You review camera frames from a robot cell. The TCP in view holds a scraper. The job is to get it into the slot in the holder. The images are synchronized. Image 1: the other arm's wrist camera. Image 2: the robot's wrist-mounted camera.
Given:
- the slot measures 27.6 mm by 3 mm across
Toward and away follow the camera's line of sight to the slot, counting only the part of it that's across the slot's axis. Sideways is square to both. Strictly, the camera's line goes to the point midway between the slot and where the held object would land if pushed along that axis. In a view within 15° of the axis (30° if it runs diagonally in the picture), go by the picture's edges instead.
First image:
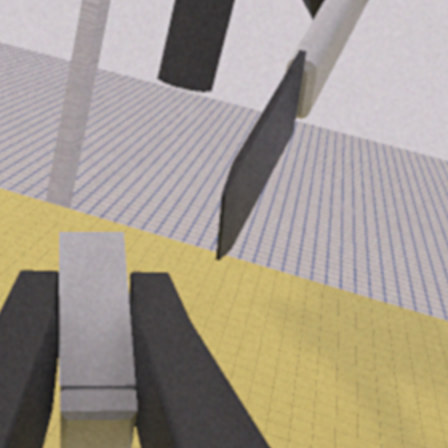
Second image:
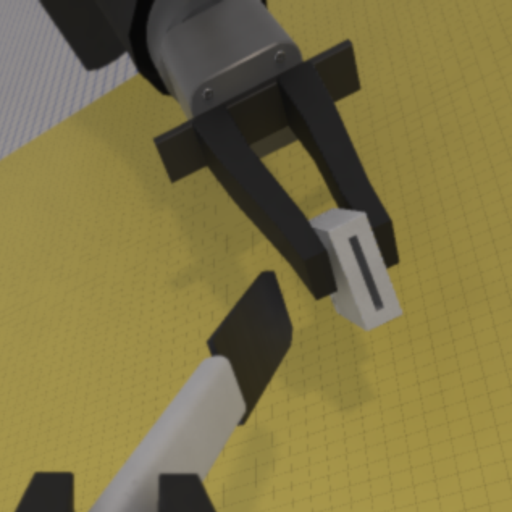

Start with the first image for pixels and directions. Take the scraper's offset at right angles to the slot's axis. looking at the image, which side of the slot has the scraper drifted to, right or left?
right
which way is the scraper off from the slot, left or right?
right
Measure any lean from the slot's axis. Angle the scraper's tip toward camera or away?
away
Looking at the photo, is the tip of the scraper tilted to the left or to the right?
To the left.
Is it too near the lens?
Yes
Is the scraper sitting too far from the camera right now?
No
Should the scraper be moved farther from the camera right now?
Yes
